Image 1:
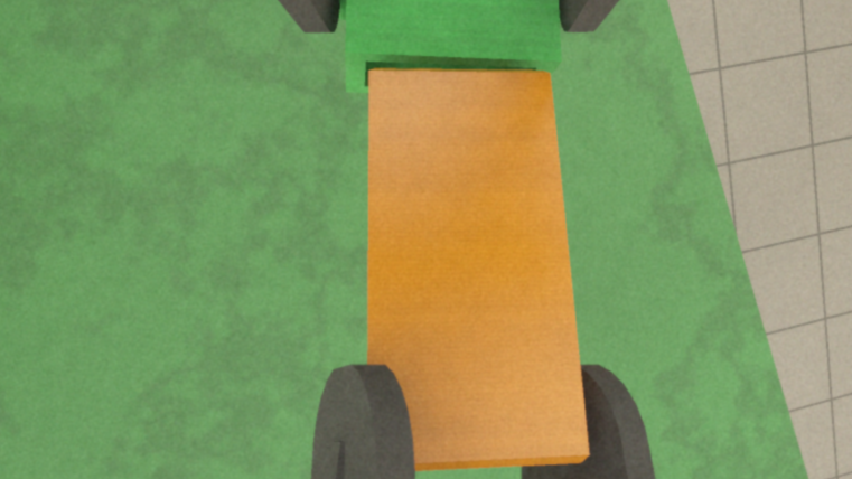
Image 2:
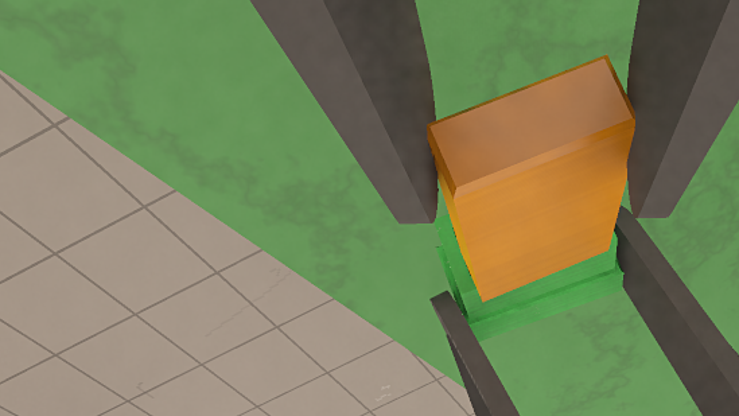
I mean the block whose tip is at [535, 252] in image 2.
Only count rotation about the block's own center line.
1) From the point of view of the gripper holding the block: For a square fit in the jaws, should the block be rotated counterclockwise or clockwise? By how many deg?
Clockwise, 21°

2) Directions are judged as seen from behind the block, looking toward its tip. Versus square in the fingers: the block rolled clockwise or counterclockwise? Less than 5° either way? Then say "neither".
Counterclockwise

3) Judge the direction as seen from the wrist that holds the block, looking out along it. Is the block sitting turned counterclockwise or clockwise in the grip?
Counterclockwise

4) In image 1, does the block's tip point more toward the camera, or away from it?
Away

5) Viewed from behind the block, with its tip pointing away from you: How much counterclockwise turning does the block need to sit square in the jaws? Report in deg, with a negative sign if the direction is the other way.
-21
